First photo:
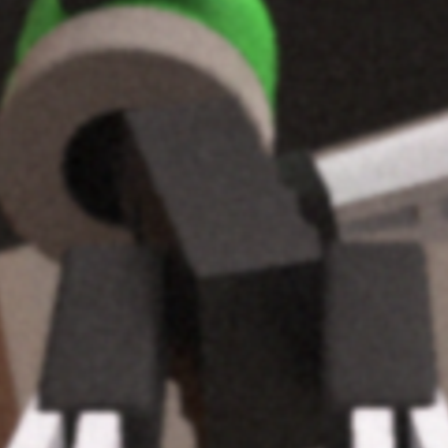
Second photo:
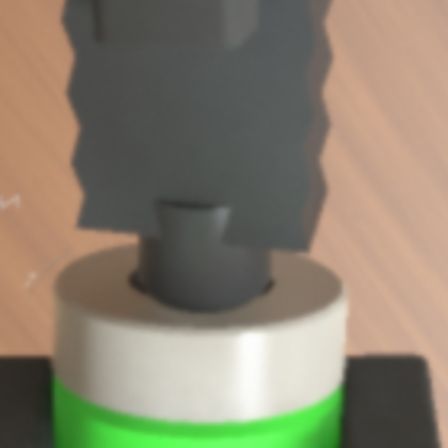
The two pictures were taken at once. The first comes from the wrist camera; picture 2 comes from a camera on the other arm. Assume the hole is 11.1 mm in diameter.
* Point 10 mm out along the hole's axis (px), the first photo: (120, 232)
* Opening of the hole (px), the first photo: (130, 170)
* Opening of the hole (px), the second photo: (200, 280)
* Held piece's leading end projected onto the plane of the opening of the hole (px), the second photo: (204, 295)
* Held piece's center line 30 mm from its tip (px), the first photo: (260, 360)
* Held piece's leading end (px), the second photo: (204, 278)
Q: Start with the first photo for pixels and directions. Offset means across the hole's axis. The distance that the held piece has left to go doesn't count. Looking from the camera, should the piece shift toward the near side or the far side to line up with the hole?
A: Far side
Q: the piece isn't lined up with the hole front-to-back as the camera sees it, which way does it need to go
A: back, away from the camera
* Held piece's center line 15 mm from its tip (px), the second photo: (202, 103)
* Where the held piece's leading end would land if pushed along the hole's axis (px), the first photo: (172, 159)
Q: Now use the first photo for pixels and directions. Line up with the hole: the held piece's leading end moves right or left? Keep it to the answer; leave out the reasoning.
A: Left
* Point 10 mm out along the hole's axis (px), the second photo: (204, 157)
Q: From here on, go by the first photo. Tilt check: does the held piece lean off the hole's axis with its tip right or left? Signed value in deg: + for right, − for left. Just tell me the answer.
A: -15
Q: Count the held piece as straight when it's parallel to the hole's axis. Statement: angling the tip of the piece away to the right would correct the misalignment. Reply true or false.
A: true
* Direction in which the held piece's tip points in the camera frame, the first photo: [-0.26, -0.47, 0.84]
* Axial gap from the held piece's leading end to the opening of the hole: 1.4 mm
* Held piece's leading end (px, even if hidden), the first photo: (171, 167)
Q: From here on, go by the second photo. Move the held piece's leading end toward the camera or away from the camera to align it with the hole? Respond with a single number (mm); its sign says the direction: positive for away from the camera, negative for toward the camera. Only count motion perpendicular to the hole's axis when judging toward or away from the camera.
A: 3.8
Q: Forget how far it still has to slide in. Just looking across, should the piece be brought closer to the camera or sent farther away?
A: farther away
